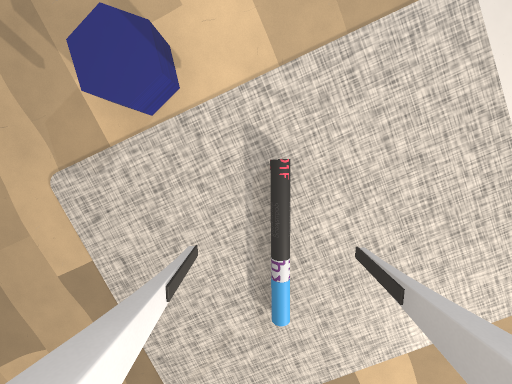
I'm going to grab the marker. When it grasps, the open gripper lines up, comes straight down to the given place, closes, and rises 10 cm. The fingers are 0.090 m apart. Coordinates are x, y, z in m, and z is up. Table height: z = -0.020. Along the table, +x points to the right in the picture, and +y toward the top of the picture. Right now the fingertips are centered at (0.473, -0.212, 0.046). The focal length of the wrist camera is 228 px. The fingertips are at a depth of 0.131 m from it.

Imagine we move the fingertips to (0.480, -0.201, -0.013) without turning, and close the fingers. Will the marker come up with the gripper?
Yes

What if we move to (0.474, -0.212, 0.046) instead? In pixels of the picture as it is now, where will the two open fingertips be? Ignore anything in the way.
(199, 250) and (356, 251)

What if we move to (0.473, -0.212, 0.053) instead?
(194, 255) and (360, 256)
